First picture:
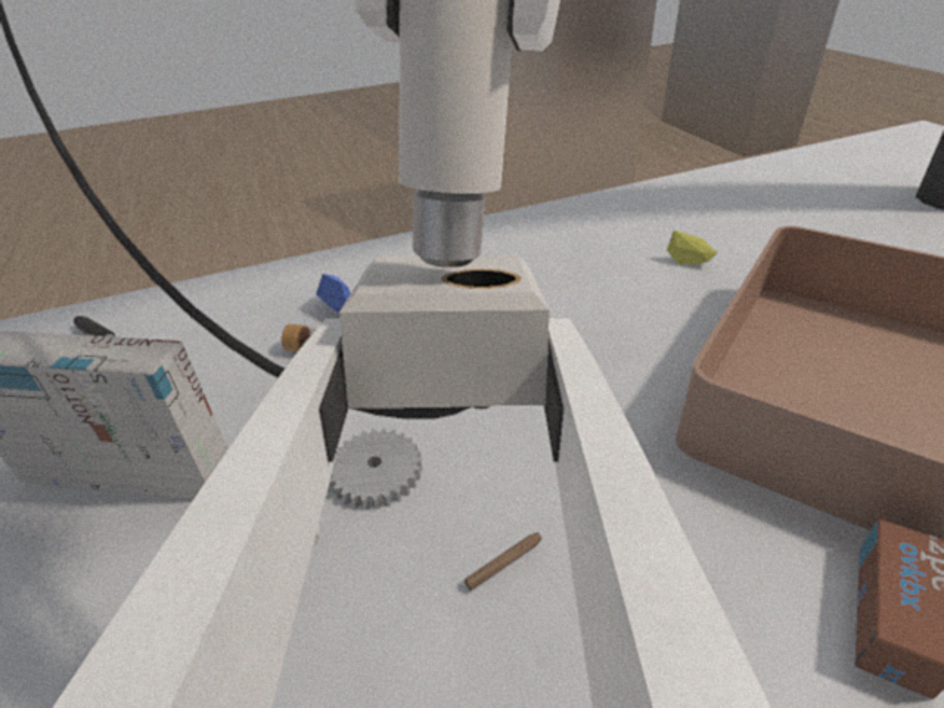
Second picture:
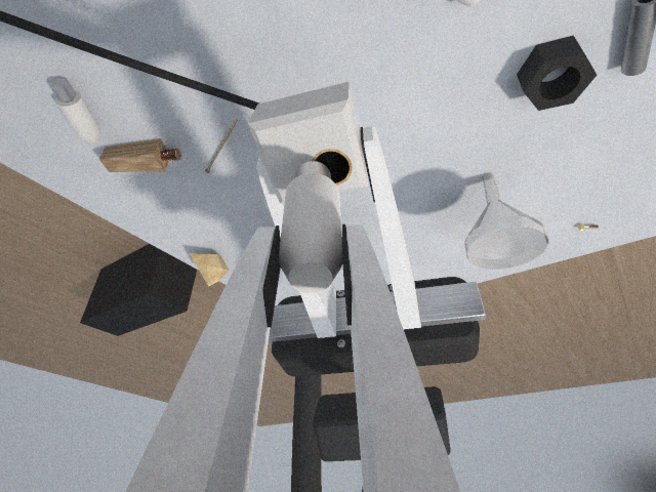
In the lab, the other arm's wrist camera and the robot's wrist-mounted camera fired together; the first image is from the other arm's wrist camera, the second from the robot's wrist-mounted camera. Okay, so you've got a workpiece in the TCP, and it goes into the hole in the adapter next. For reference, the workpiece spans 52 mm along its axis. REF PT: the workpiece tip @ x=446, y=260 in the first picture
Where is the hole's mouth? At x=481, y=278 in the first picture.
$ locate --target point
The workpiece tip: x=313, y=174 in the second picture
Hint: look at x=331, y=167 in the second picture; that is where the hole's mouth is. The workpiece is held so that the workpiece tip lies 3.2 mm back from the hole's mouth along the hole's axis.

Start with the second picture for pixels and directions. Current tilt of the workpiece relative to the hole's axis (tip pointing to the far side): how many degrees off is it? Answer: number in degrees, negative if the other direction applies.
-1
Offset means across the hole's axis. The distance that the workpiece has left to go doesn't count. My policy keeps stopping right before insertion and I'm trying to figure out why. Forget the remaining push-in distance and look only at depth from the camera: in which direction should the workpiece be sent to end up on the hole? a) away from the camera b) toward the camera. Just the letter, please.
b
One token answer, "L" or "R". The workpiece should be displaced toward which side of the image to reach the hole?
R
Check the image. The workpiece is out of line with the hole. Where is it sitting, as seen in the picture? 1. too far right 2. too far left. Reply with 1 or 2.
2
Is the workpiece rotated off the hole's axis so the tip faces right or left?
left
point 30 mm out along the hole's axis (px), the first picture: x=481, y=105
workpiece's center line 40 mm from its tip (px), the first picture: x=457, y=15
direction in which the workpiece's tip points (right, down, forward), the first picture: [-0.06, 0.91, 0.42]
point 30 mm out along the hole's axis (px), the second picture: x=326, y=215
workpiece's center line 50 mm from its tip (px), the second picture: x=310, y=273
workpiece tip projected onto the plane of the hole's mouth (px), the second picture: x=313, y=169
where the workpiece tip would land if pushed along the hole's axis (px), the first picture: x=446, y=277
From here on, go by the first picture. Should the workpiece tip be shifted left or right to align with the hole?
right
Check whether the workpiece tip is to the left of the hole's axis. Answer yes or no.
yes
